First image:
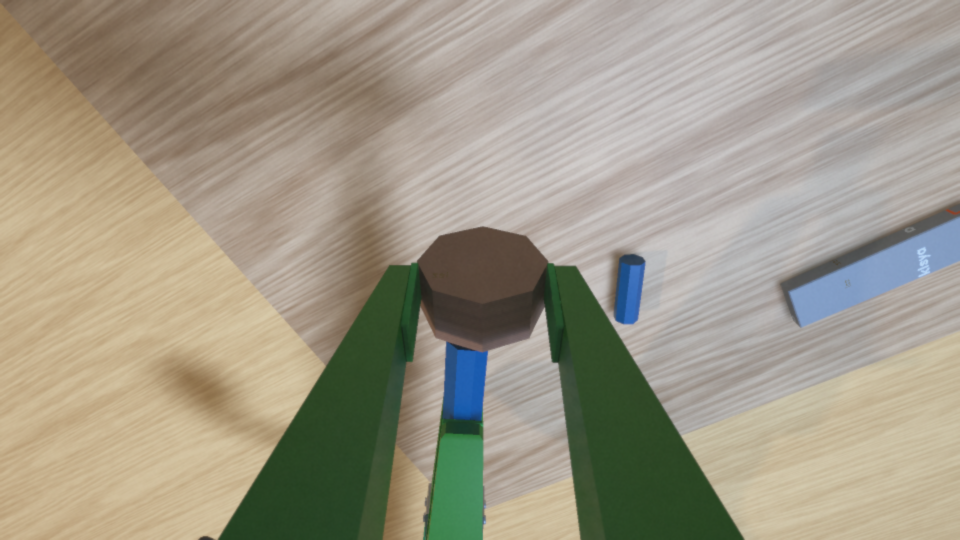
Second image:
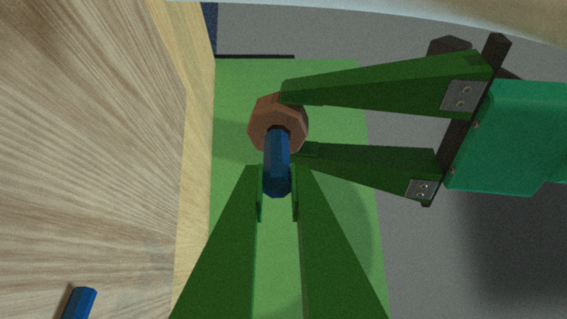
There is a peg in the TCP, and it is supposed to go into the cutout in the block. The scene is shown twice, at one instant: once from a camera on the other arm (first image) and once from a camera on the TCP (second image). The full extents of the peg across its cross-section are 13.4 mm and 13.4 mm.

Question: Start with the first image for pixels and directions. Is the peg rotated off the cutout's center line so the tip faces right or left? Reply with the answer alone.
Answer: right
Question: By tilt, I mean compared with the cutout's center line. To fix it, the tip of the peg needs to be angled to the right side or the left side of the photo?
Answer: It needs to be angled to the left side.
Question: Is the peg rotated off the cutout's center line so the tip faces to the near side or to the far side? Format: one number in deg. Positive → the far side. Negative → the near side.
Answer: 6
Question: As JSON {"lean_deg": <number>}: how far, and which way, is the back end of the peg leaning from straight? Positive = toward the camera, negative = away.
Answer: {"lean_deg": 6}
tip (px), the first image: [467, 336]
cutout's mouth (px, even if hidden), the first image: [482, 312]
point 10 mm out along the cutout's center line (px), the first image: [482, 336]
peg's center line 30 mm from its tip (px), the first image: [463, 405]
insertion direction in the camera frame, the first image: [0.00, -0.80, -0.60]
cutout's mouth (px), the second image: [278, 134]
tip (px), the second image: [276, 139]
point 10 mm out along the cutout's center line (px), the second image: [276, 145]
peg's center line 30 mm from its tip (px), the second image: [276, 174]
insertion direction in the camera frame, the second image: [0.08, -0.67, 0.74]
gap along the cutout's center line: 10.1 mm
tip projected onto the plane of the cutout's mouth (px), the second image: [278, 128]
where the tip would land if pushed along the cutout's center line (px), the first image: [467, 312]
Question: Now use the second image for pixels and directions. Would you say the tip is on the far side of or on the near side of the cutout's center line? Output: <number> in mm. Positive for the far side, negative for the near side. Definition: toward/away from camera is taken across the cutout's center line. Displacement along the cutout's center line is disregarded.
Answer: -4.4
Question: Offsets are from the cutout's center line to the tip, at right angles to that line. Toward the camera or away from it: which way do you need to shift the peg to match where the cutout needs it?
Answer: Away
